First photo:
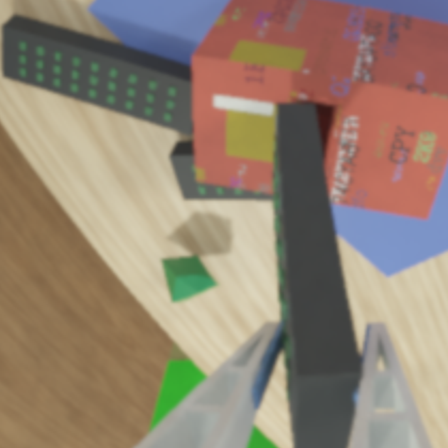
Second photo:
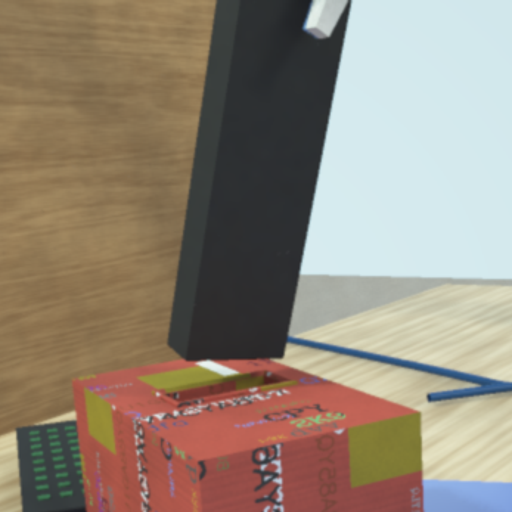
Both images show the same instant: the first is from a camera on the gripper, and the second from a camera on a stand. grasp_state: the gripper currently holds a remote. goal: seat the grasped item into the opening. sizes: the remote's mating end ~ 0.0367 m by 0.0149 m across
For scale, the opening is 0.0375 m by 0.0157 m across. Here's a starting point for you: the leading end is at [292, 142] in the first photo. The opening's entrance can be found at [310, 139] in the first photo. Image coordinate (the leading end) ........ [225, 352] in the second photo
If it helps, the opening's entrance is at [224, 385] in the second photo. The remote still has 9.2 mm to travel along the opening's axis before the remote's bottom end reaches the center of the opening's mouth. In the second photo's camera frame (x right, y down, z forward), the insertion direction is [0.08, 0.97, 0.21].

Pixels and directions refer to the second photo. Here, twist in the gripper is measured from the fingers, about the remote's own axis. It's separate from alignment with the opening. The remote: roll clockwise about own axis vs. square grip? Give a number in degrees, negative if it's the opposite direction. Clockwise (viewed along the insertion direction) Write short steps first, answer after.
Across its leading end, its midline runs from [177, 353] to [271, 351]
Square in the fingers, that would run from [182, 357] to [265, 348]
So it's rolled about 11° clockwise
Final answer: 11
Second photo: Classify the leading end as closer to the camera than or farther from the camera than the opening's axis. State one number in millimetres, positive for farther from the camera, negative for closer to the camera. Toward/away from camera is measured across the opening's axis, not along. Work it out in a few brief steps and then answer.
The second photo: leading end at [225, 352], opening at [224, 385]
The first photo: leading end at [292, 142], opening at [310, 139]
Let g be the gap along the axis, d the offset away from the second photo's camera, and s the offset to the right in the second photo
s ≈ 1.3 mm
In the second photo it looks 10.8 mm out along the axis: 0.97 g + 0.25 d = 10.8
In the first photo it looks -6.8 mm across the axis (right is positive): -0.94 d + 0.34 s = -6.8
Solving: g = 9.1 mm, d = 7.7 mm
Final answer: 7.7
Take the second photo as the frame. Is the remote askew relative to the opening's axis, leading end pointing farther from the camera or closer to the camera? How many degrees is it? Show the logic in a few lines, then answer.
If it were straight, the remote would be seen about 78° from end-on
It's seen about 71° from end-on
Its tail end leans 78 - 71 = 7° closer to the camera, so its leading end points farther from the camera
Final answer: 7° farther
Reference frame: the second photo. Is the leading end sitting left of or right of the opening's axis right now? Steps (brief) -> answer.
Leading end at [225, 352], opening at [224, 385]
Gap along the axis ≈ 9.2 mm
Pushed straight in, it lands at [227, 379]
Its miss has a component of 3.9 px right
Scale that way ≈ 3.02 px/mm
Offset = 3.9 / 3.02 = 1.3 mm
Final answer: Right
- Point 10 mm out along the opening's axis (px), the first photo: [306, 154]
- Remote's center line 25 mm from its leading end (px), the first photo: [295, 176]
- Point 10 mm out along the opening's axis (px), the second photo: [221, 355]
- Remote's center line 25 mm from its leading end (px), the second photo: [237, 280]
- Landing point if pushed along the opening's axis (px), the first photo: [296, 129]
